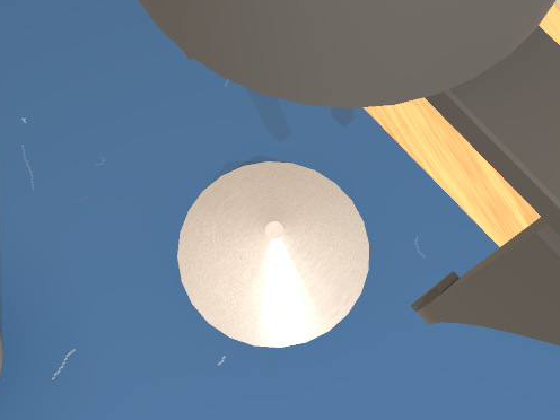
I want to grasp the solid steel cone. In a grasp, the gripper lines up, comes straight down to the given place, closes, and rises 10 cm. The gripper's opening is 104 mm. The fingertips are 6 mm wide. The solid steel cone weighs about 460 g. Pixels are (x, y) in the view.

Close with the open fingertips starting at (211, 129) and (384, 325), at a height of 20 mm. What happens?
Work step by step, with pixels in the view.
Way in: clear.
The fingers overlap it by 8 mm from their tips.
They meet a corner or a slope.
That's too steep for friction to hold.
Answer: It slips out of the fingers as they lift.
